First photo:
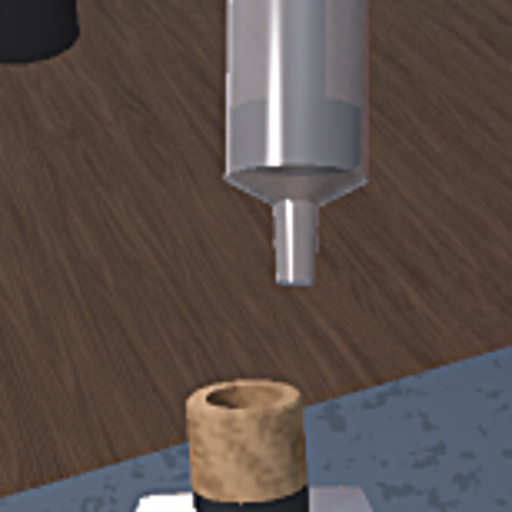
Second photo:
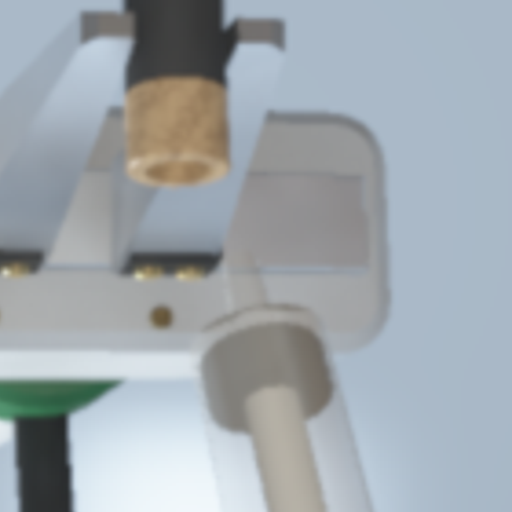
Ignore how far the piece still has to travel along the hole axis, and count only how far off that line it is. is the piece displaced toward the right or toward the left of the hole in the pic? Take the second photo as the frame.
toward the right
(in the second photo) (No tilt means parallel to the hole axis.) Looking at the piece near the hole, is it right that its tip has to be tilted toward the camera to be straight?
Yes
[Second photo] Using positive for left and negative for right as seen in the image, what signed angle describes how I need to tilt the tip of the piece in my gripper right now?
-8°
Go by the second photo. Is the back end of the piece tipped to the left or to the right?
right
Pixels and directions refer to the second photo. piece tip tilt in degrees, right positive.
-8
